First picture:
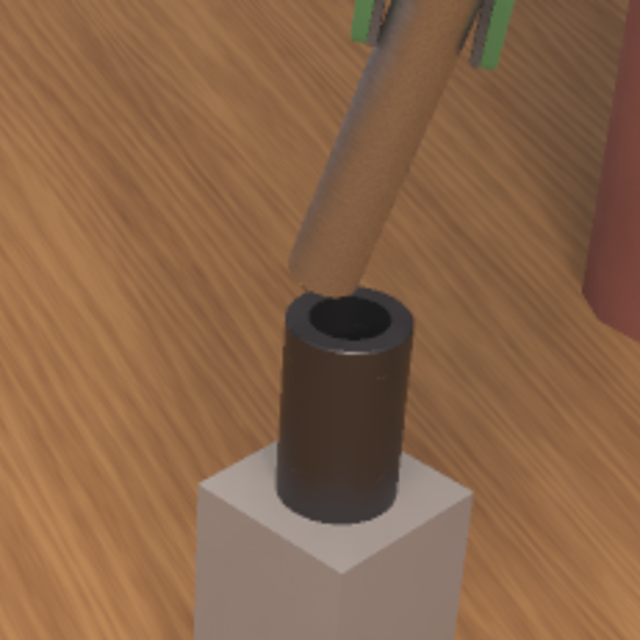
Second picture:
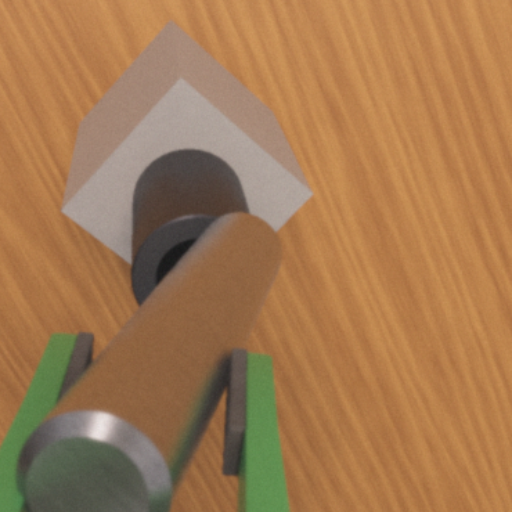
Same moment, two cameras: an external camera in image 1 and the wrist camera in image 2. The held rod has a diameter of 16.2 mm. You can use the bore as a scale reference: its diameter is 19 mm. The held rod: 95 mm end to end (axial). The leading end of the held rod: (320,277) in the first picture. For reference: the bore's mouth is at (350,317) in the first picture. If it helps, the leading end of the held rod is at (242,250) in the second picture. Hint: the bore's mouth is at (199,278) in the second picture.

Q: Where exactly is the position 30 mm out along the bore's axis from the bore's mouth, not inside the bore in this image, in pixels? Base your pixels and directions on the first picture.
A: (359,197)
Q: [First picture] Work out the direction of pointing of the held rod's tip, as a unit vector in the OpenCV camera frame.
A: [-0.30, 0.61, 0.73]
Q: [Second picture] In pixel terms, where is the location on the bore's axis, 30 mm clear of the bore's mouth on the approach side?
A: (208,345)
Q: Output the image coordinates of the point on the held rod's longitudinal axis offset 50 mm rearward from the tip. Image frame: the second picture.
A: (186,338)
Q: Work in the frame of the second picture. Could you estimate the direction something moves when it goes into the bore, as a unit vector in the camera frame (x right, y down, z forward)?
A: [-0.12, -0.39, 0.91]
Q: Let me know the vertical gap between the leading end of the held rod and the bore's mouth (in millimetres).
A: 18.0 mm
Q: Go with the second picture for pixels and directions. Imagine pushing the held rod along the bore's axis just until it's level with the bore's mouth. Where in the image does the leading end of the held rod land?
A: (234,217)
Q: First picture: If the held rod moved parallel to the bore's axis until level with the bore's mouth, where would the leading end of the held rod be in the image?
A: (315,349)
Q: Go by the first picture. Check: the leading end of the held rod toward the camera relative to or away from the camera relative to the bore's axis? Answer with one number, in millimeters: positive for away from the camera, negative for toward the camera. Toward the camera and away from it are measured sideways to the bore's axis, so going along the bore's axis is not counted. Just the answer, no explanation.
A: -14.3
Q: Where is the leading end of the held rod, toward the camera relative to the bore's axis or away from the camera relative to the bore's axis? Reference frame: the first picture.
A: toward
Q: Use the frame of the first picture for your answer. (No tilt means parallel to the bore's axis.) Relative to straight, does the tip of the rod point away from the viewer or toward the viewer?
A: away
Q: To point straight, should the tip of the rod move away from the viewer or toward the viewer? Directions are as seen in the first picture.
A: toward
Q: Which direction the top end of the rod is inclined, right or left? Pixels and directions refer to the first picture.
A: It is inclined to the right.
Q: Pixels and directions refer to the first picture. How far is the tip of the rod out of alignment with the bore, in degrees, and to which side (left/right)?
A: 15 degrees, left
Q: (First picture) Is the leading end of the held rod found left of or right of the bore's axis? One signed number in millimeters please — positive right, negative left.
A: -7.1
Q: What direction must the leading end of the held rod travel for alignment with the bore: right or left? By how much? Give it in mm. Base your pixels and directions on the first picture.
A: right, 7.1 mm
